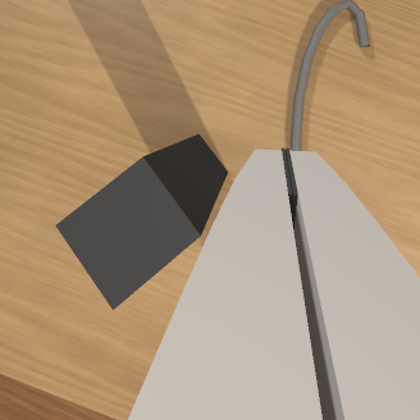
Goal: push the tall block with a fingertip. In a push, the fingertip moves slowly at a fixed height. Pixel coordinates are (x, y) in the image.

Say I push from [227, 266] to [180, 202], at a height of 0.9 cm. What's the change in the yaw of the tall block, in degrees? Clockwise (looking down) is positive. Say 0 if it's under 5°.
26
